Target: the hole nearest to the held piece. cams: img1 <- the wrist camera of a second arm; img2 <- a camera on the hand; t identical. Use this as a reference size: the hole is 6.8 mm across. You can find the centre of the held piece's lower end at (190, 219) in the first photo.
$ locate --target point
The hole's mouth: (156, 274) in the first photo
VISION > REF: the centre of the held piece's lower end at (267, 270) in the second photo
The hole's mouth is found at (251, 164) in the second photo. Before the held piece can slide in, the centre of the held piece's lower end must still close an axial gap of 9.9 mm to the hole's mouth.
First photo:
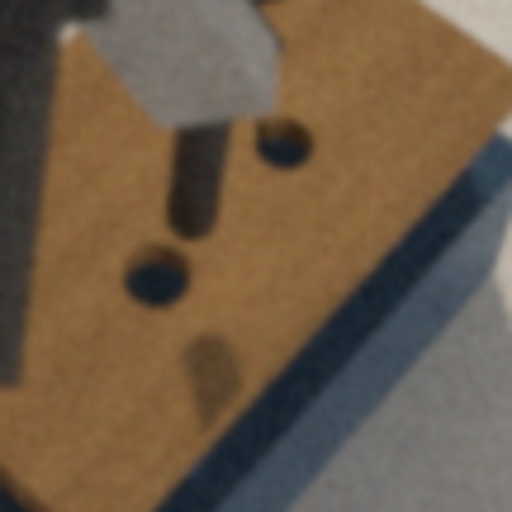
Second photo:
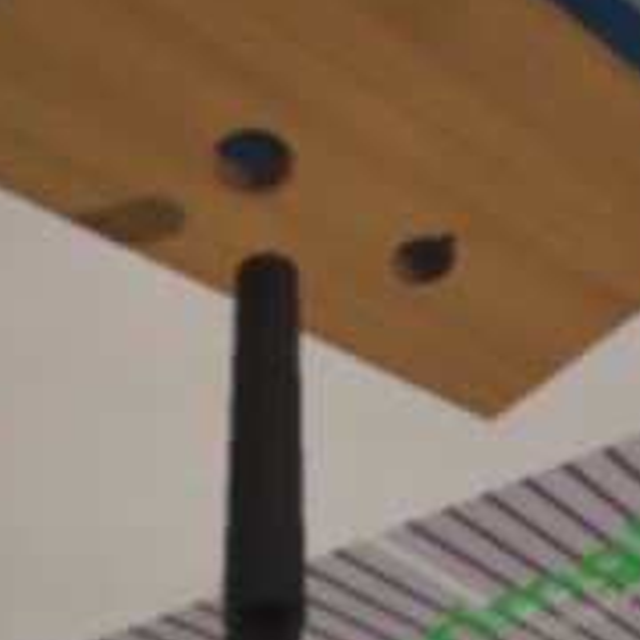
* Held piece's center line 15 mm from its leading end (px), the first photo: (201, 144)
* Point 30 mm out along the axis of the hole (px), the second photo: (267, 465)
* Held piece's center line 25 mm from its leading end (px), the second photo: (264, 565)
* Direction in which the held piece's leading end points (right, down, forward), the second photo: [-0.06, -0.68, 0.73]
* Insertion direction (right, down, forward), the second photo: [-0.11, -0.66, 0.74]
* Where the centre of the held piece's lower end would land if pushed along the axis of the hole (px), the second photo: (261, 190)
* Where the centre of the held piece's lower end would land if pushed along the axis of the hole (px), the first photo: (186, 268)

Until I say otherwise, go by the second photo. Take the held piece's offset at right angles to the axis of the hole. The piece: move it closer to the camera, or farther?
Closer
